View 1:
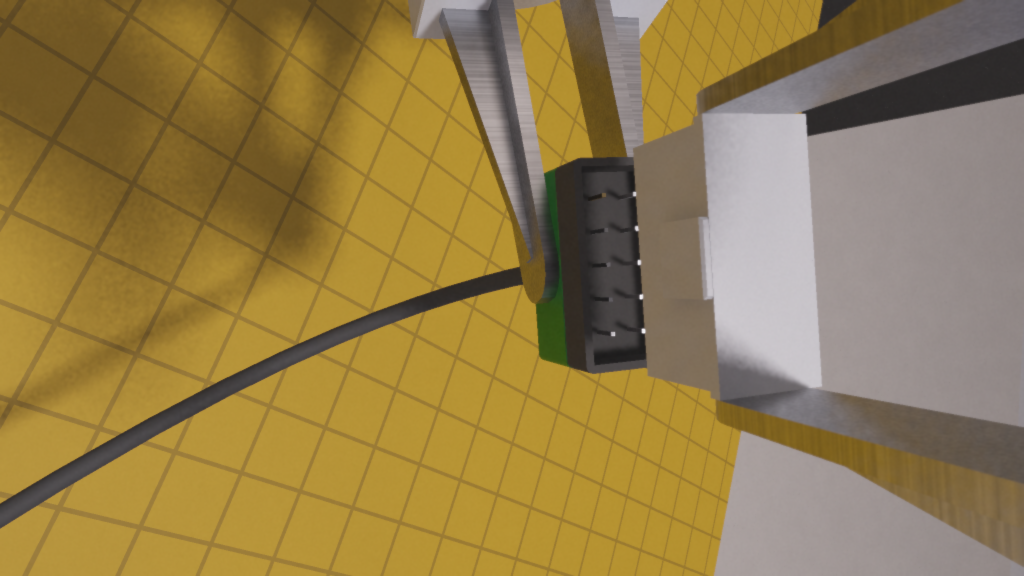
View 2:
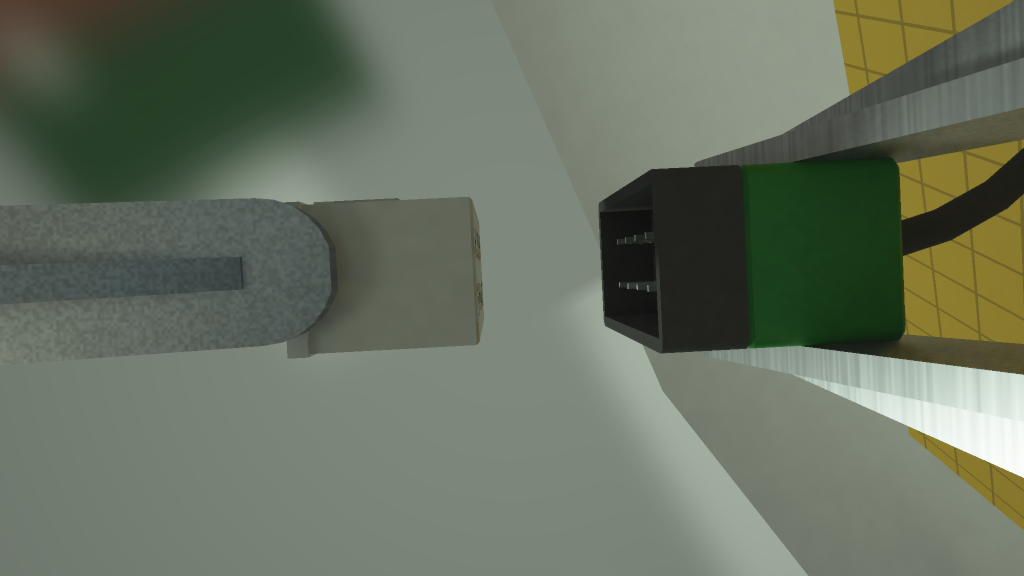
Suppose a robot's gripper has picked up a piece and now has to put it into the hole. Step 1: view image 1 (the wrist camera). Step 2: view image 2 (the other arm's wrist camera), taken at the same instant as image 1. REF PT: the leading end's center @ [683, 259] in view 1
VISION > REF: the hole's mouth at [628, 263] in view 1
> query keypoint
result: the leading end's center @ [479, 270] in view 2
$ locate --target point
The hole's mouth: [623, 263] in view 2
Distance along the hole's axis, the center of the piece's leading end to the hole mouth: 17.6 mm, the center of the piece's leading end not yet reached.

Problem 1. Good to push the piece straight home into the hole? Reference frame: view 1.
Yes. It's lined up and straight, so push it straight in.

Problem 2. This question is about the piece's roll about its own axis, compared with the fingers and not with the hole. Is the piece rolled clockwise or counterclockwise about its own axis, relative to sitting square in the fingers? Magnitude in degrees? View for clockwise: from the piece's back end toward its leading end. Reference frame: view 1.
0°
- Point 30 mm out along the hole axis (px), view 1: [734, 256]
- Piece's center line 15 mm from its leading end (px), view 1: [746, 255]
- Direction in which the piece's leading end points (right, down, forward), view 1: [-0.30, 0.00, 0.95]
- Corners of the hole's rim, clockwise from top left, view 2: [599, 212], [651, 184], [659, 338], [605, 316]
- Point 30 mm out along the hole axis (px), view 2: [376, 276]
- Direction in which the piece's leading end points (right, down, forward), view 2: [1.00, -0.05, 0.02]
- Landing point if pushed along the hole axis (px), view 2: [623, 263]
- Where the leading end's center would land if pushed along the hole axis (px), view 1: [628, 263]
